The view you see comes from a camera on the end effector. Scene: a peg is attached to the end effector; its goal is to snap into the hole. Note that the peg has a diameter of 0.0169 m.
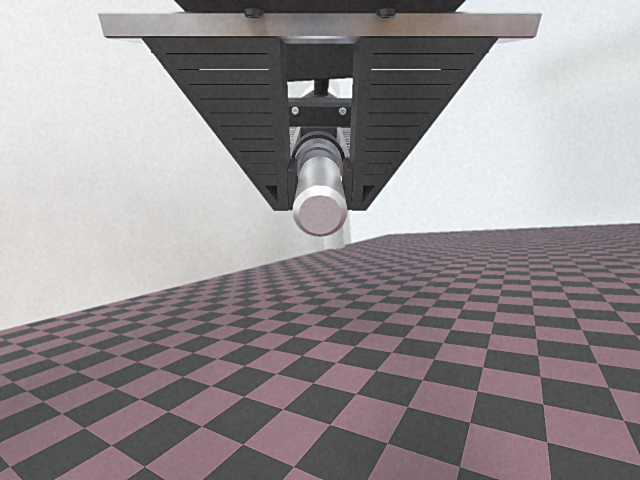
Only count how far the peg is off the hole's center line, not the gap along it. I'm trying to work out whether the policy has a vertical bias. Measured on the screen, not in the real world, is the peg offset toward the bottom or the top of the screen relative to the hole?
Top
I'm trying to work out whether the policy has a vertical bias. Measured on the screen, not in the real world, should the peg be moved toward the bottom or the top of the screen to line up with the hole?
Bottom
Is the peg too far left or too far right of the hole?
right
